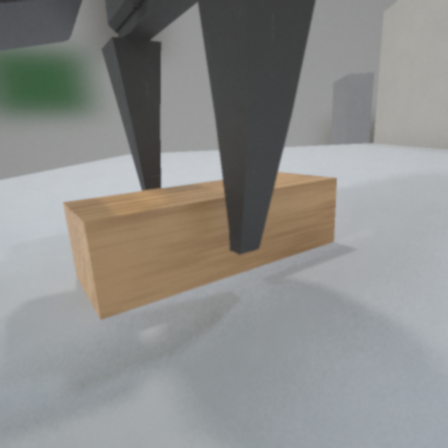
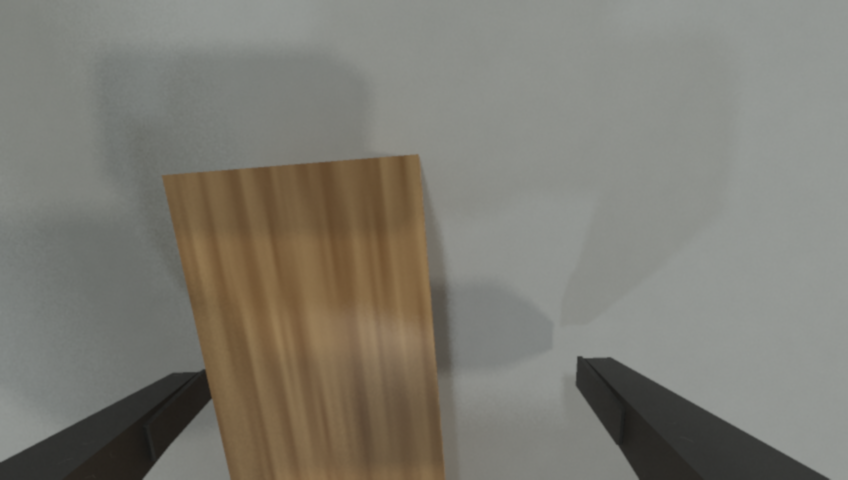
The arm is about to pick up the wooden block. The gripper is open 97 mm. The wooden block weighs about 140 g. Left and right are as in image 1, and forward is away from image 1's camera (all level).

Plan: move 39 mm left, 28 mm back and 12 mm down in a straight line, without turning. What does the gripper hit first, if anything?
Nothing
